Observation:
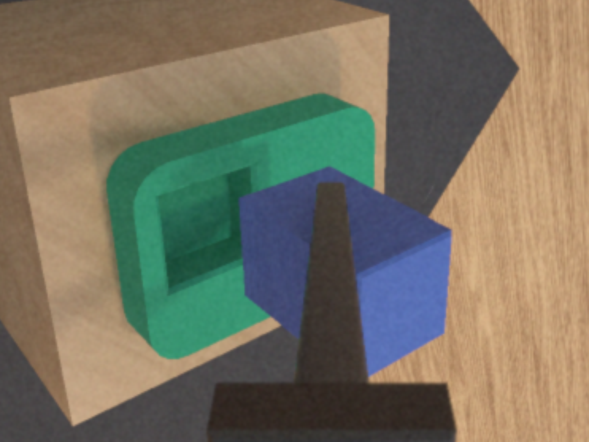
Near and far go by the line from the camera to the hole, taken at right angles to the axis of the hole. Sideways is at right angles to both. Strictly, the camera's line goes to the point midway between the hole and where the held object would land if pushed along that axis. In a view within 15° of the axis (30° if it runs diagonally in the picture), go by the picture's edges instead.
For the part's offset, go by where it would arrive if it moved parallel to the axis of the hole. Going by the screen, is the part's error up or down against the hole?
The error is up on the screen.
